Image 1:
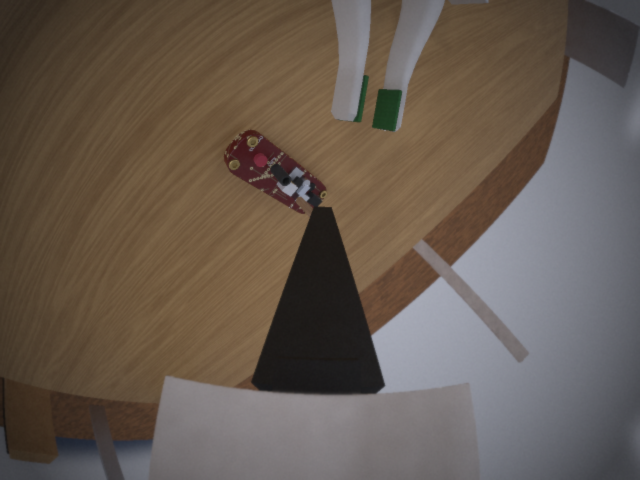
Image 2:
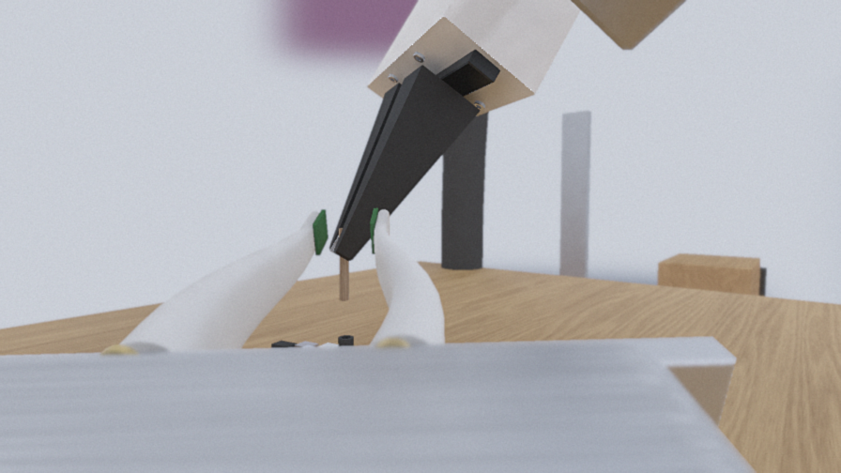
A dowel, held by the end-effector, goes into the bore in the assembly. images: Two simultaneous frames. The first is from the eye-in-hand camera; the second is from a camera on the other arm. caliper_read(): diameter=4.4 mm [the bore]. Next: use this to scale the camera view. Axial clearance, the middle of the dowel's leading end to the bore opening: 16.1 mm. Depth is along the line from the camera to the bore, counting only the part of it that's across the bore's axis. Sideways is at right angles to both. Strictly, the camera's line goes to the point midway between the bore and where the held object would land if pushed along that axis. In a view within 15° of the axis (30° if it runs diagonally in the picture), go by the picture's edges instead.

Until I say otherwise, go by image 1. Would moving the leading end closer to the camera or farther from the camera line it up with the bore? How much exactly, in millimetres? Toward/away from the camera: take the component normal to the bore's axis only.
closer, 2.2 mm
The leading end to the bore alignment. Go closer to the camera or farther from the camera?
closer
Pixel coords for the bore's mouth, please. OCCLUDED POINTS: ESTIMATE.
(286, 180)
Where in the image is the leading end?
(299, 200)
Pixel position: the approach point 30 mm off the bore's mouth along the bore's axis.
(312, 211)
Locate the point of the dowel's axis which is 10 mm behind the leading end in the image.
(308, 209)
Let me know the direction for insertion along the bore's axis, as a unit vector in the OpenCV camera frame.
[-0.51, -0.64, 0.58]
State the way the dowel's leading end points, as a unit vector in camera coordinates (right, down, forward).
[-0.50, -0.59, 0.64]
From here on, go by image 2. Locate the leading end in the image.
(344, 299)
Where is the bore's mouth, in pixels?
(345, 337)
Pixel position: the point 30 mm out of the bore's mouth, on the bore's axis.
(344, 269)
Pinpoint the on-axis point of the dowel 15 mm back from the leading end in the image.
(344, 266)
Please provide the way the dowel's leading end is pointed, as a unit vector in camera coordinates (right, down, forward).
[-0.02, 0.99, 0.15]
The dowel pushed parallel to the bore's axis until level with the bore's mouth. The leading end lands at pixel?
(344, 335)
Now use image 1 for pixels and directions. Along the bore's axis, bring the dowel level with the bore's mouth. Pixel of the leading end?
(286, 184)
